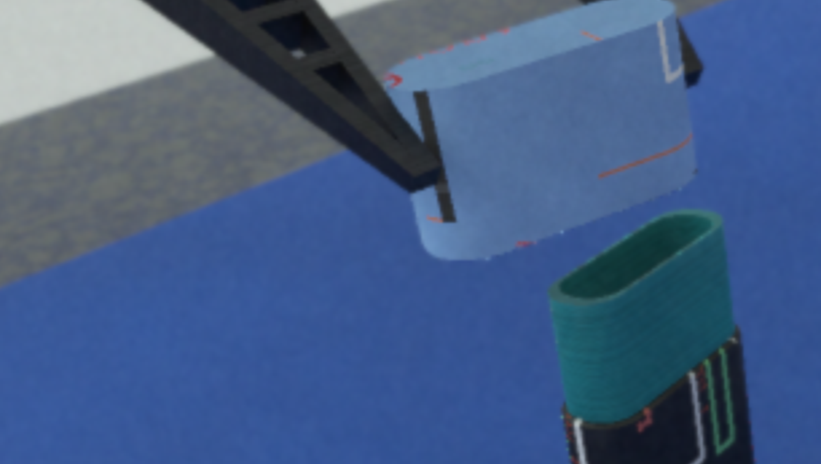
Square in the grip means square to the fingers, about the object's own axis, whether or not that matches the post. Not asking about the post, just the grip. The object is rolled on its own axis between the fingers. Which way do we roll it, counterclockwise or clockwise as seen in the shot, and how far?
Counterclockwise, 12°
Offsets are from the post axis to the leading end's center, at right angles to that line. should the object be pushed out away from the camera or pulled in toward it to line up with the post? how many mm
pushed out away from the camera, 15.5 mm
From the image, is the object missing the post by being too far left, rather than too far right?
Yes
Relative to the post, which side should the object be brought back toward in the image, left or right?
Right
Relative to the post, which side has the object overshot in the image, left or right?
Left
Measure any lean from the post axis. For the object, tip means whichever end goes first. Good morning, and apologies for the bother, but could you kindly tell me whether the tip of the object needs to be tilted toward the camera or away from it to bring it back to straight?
Toward
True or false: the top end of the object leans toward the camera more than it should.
True
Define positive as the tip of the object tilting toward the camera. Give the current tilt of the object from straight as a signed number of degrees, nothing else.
-3
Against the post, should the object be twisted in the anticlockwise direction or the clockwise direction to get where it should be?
anticlockwise
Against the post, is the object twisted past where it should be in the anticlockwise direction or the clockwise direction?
clockwise
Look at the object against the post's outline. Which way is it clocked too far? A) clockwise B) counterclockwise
A
